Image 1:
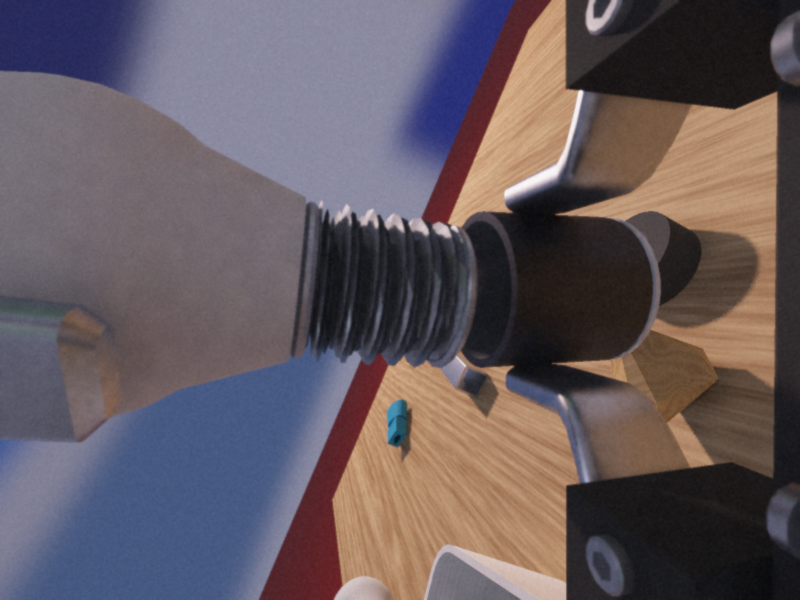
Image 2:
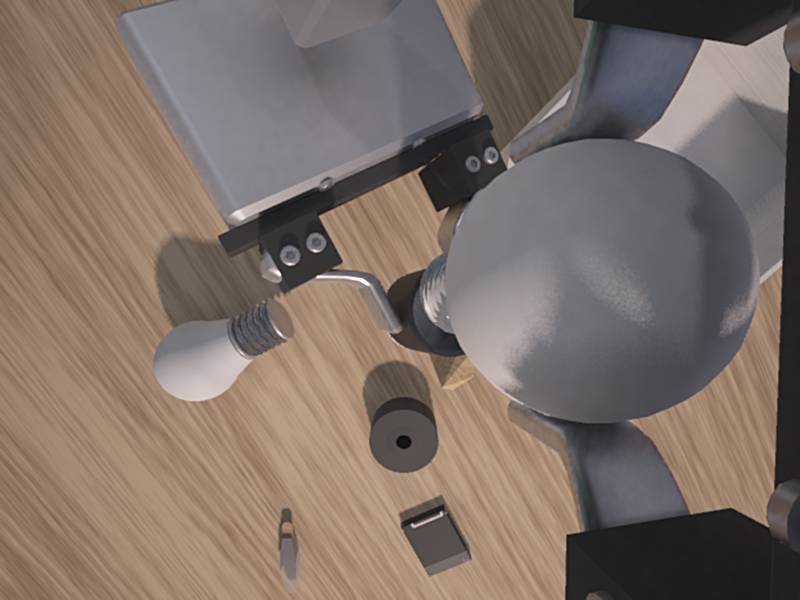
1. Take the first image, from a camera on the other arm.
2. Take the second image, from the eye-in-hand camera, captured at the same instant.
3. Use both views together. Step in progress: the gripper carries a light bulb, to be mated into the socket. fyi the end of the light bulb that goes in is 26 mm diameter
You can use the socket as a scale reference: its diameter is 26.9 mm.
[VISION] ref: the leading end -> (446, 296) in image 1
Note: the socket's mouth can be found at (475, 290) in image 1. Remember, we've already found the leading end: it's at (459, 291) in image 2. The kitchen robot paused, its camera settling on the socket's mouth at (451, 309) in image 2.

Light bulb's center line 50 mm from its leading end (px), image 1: (125, 260)
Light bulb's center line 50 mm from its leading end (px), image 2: (562, 284)
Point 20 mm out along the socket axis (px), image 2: (485, 308)
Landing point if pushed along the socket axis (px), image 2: (446, 293)
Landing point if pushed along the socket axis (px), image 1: (489, 295)
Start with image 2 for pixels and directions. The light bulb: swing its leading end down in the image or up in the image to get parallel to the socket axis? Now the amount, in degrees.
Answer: Down, 1.6°
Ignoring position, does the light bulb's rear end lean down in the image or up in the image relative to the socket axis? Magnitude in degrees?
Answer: Down, 1.6°
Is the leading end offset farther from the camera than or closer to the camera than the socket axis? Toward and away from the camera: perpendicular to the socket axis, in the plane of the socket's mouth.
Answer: Closer
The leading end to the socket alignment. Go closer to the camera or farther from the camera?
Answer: Farther
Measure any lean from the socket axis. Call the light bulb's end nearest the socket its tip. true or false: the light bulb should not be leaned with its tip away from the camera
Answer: true
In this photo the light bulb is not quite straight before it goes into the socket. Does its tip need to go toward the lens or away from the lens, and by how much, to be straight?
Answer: Toward the lens, 6.4°
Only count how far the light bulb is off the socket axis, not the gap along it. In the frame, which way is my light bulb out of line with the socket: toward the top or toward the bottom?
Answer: top
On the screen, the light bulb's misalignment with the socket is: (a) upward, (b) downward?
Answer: (a) upward
